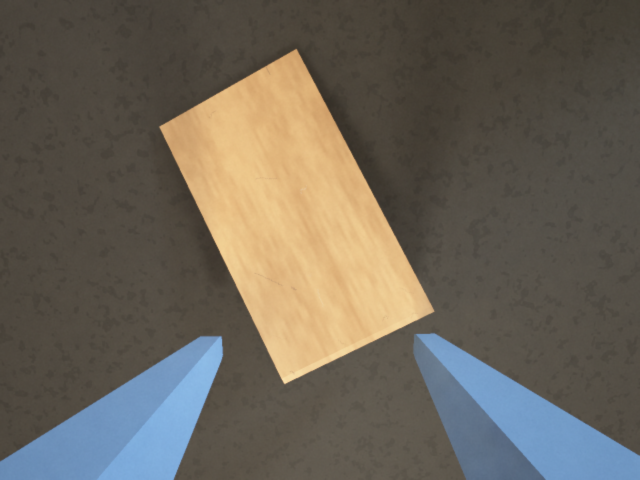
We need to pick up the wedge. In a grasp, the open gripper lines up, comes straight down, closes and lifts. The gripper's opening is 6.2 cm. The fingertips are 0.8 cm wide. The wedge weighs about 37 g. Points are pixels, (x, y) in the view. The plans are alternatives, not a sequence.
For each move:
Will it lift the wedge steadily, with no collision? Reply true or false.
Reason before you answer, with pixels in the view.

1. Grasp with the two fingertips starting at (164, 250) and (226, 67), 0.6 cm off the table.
Way in: clear.
The fingers overlap it by 0.3 cm from their tips.
They meet a corner or a slope.
That's too steep for friction to hold.
Answer: false

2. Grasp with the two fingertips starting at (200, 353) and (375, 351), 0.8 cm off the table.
Way in: clear.
The fingers overlap it by 1.6 cm from their tips.
They only catch its edge, so the first finger pushes it aside.
Answer: false
